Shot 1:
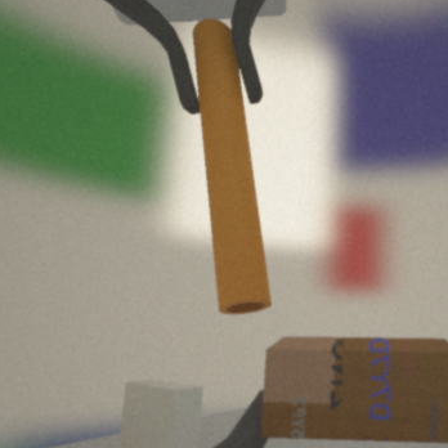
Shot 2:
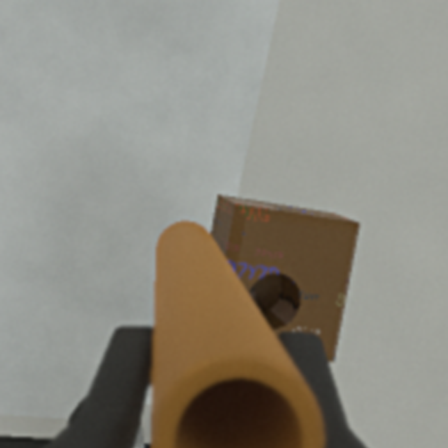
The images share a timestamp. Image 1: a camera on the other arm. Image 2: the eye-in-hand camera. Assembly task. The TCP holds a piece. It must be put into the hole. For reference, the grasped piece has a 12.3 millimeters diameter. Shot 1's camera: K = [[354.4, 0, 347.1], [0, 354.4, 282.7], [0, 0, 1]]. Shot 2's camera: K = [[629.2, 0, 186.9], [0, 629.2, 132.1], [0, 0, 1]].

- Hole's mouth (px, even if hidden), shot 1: (347, 340)
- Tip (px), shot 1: (245, 307)
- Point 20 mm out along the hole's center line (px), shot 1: (349, 246)
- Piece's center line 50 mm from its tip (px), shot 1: (225, 134)
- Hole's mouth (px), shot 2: (274, 301)
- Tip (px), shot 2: (185, 250)
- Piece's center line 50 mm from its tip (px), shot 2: (202, 313)
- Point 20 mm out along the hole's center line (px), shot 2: (312, 332)
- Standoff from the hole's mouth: 0.81 cm
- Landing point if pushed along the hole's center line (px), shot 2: (176, 242)
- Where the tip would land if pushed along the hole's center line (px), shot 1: (243, 342)
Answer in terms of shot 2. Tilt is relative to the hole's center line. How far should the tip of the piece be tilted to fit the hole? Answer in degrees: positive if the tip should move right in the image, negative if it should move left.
-11.3°
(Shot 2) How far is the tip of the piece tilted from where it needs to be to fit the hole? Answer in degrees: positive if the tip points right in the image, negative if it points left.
+11.3°
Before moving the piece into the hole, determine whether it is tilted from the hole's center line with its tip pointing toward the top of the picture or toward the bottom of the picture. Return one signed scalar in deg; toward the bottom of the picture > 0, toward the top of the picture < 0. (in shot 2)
4.8
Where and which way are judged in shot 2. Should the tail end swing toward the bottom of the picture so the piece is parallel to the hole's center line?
Yes
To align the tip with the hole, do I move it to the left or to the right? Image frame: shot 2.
Right
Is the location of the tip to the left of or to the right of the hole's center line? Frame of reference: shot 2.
Left
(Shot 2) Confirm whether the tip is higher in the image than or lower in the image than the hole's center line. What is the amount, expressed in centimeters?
Higher, 1.49 cm
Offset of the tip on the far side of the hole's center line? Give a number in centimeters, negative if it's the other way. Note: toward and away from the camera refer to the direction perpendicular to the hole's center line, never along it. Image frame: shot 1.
1.54
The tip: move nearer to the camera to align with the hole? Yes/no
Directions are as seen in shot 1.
Yes
